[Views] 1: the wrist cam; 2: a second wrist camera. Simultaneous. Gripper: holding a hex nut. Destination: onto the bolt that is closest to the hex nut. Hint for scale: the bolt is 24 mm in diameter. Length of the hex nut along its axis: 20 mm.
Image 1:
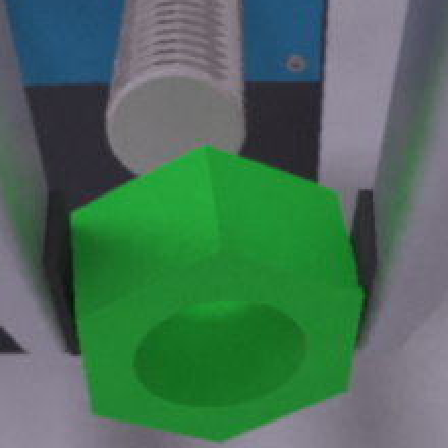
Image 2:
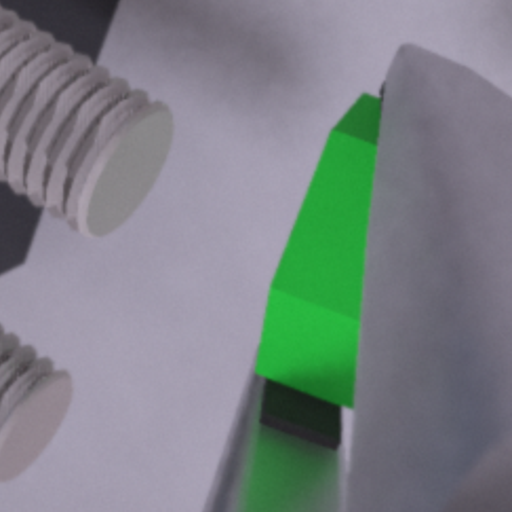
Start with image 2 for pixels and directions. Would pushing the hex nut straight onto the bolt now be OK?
Not yet. Swing the hex nut's back end 10° toward the bottom of the picture and 5° to the near side, pivoting on its leading end. Shift the hex nut 7 mm toward the bottom of the picture and 2 mm to the near side. Then guide it straight on.
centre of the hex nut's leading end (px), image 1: [205, 251]
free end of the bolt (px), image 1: [175, 131]
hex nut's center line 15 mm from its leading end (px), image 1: [216, 327]
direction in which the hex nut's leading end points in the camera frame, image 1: [-0.12, -0.86, 0.50]
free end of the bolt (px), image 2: [131, 174]
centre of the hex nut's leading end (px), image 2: [309, 229]
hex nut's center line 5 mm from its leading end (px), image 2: [341, 241]
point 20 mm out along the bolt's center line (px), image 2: [240, 242]
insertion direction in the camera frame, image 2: [-0.85, -0.48, 0.24]
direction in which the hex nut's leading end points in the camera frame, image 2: [-0.93, -0.34, 0.12]
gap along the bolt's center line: 27 mm
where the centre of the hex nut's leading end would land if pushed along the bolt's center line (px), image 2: [157, 138]
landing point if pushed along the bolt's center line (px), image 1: [207, 152]
